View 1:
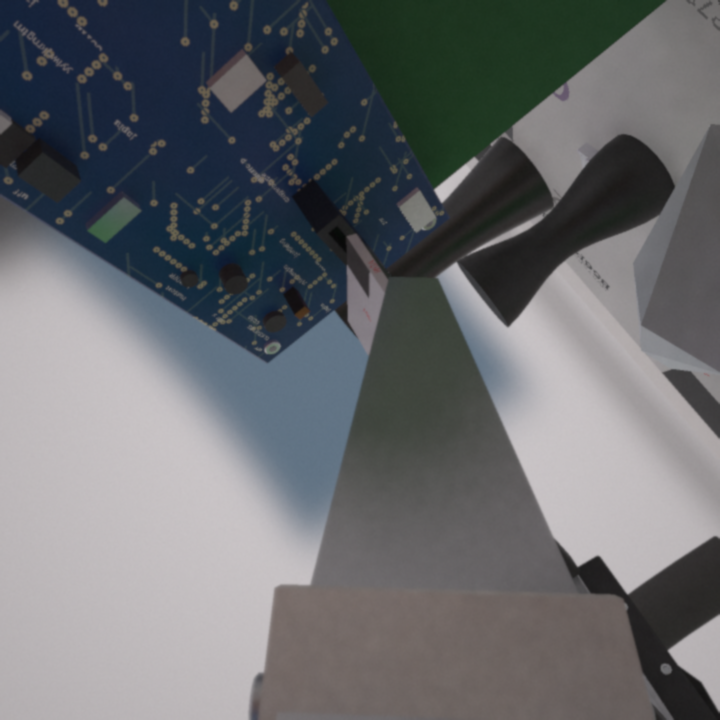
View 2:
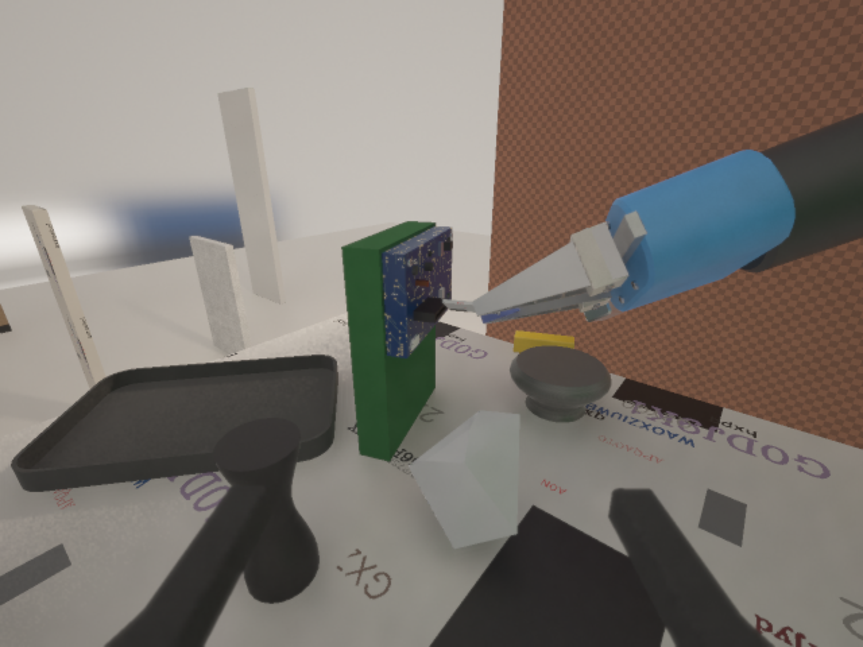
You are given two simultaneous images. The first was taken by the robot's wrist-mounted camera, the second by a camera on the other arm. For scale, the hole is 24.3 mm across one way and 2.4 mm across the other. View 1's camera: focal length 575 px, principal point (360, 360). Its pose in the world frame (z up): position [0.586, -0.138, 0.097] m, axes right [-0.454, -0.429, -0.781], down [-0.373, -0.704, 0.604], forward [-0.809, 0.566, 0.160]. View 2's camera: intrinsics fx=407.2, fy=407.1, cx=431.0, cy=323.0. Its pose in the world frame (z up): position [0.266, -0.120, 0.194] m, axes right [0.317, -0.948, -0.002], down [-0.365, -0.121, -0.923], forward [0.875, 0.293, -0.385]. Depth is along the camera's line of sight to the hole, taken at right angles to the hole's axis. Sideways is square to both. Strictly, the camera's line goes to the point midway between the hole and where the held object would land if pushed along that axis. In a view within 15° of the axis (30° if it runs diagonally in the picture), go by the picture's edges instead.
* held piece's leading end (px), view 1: (351, 279)
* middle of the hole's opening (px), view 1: (359, 260)
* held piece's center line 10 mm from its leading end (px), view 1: (370, 309)
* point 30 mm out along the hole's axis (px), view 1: (427, 356)
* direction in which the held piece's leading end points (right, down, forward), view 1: [-0.39, -0.70, 0.60]
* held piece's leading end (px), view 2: (446, 305)
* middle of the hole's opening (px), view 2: (441, 310)
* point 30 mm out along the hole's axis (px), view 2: (489, 316)
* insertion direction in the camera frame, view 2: [-0.95, -0.12, 0.29]
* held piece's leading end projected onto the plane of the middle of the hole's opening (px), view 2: (442, 304)
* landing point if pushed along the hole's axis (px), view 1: (345, 271)
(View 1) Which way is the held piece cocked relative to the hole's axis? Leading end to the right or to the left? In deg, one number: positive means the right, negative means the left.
1
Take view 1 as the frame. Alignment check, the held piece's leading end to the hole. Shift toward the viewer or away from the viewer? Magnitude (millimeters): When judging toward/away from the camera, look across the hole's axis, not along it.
0.2 mm toward
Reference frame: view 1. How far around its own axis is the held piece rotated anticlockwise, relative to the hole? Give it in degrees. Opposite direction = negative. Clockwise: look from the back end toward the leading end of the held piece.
-31
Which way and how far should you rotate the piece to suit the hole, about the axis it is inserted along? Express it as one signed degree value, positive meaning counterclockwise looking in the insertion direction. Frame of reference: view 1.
+31°
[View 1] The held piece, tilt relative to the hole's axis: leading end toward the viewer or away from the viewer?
away
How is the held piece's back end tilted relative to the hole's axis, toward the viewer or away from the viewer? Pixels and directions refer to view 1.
toward
